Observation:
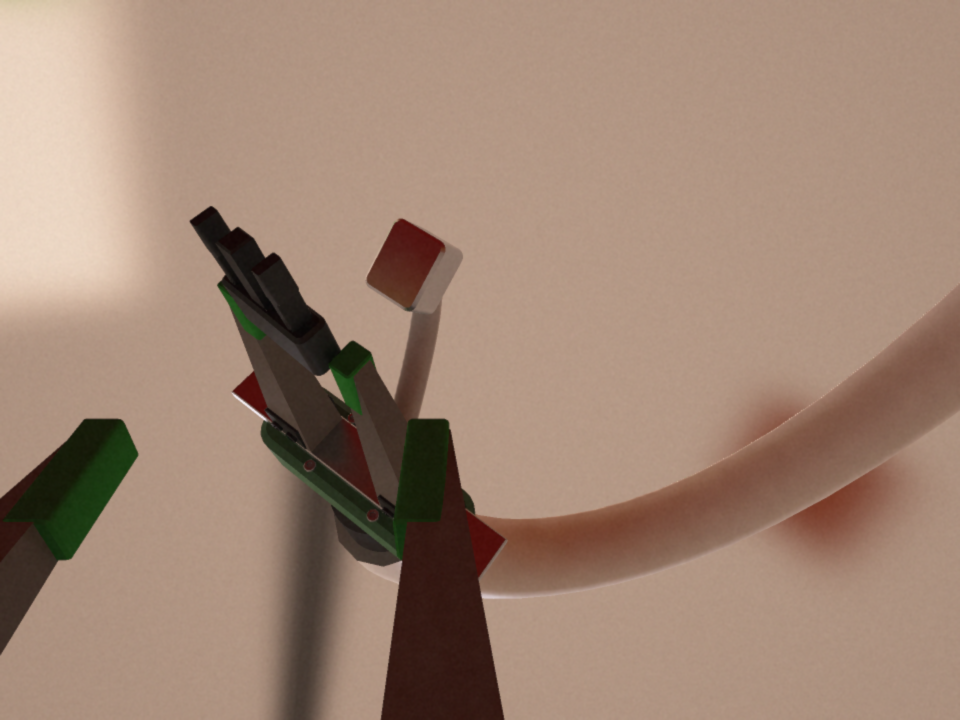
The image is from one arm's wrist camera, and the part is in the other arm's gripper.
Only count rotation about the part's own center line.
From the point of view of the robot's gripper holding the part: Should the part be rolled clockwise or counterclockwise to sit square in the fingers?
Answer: clockwise
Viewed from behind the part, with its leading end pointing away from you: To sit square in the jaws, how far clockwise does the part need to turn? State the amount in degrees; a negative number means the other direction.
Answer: 5
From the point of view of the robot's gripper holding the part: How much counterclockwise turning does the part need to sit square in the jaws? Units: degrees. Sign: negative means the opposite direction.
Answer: -5
